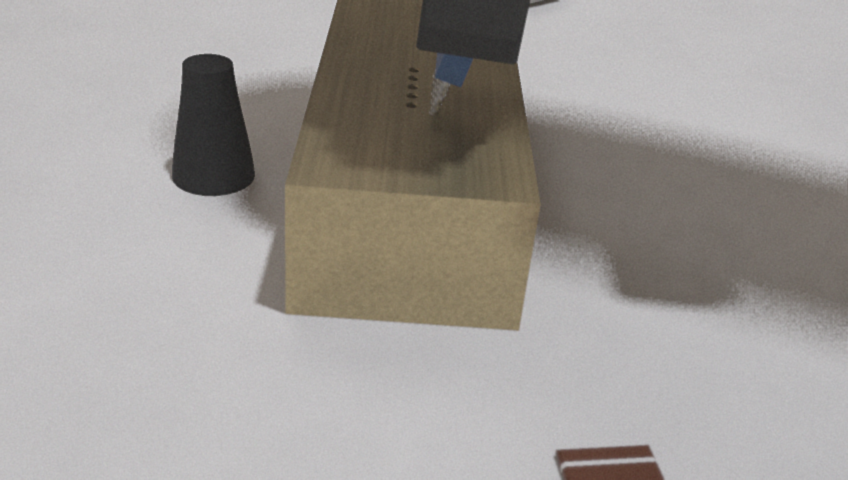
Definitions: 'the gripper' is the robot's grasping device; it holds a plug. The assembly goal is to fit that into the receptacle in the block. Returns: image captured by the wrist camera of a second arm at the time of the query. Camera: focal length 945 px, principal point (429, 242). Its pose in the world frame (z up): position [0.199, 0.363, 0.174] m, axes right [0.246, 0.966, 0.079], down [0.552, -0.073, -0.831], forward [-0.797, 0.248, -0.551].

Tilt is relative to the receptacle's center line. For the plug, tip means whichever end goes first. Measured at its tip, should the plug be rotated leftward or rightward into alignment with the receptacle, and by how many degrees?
Rightward, 16°
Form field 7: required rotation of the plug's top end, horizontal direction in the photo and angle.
Left, 16°
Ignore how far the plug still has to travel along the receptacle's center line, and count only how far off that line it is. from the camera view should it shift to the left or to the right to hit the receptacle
to the left
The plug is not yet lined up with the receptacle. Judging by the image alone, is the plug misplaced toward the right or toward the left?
Toward the right
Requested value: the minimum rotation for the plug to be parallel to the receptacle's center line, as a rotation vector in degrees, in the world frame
[16, -4, 0]
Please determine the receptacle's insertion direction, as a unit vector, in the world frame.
[0.00, 0.00, -1.00]
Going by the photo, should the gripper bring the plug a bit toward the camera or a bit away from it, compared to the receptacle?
A bit away from the camera, 8 mm.
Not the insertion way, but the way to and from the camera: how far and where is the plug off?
8 mm too close to the camera
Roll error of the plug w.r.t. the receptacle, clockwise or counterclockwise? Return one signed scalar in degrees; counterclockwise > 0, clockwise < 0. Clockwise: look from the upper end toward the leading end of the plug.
-2
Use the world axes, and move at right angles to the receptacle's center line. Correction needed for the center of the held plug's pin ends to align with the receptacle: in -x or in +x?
-x
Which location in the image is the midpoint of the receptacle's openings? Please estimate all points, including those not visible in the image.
(412, 86)
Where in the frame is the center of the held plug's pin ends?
(434, 94)
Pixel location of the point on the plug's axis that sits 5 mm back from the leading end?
(442, 76)
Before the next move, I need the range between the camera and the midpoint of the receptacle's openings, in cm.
22.9 cm
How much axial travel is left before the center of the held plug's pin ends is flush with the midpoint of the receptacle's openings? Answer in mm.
2 mm
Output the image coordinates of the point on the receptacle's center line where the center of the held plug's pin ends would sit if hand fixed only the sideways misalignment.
(413, 78)
